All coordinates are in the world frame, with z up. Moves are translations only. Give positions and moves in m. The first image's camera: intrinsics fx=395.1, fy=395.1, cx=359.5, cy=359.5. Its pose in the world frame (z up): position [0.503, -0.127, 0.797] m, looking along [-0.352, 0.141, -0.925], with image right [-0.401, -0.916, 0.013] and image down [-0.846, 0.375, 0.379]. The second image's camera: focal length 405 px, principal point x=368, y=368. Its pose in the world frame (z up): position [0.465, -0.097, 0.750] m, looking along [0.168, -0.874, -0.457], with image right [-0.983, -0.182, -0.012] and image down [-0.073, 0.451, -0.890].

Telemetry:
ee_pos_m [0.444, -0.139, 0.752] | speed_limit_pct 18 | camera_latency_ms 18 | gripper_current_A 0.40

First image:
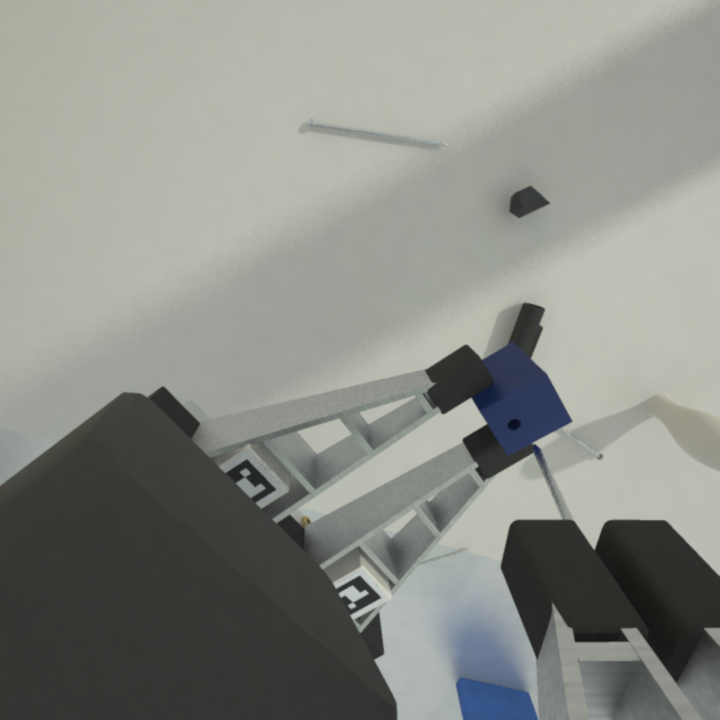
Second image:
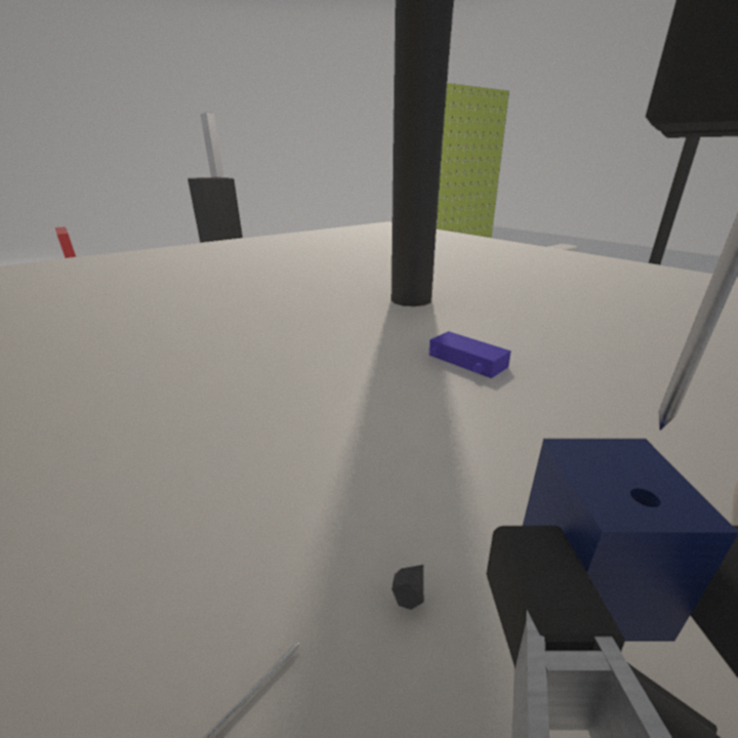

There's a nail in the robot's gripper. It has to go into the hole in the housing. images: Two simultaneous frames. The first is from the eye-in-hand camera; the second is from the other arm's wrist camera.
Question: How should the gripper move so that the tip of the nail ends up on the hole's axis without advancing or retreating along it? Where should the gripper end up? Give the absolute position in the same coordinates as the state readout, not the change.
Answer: [0.443, -0.138, 0.752]
